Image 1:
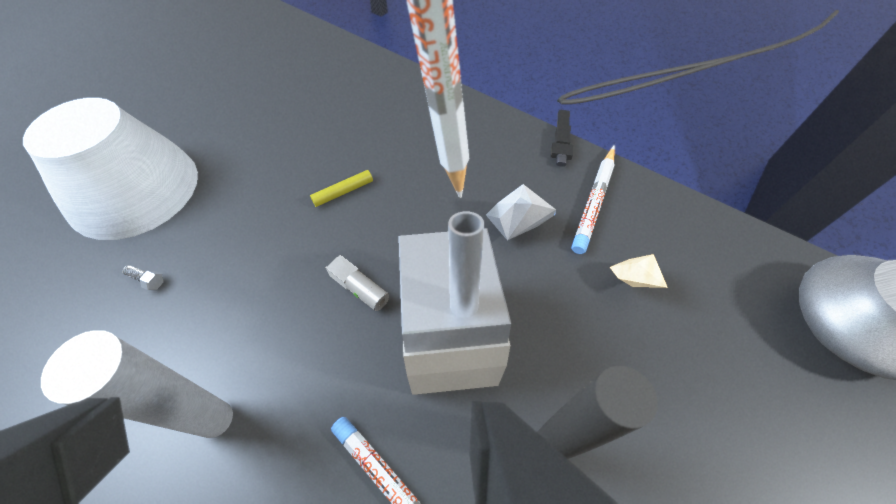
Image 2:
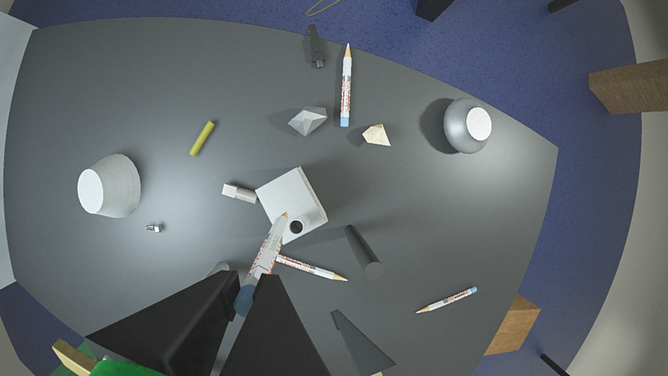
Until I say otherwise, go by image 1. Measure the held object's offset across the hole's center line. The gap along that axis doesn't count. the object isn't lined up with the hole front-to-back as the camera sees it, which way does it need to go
forward, toward the camera
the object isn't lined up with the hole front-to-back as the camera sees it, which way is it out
back, away from the camera
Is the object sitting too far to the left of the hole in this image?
Yes
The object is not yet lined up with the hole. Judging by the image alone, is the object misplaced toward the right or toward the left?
Toward the left
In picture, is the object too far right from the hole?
No
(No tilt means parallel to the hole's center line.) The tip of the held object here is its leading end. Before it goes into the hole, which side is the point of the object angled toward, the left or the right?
It's angled toward the right.
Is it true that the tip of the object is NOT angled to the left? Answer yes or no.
yes
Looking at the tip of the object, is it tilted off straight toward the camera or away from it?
Away
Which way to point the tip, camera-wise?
Toward the camera.
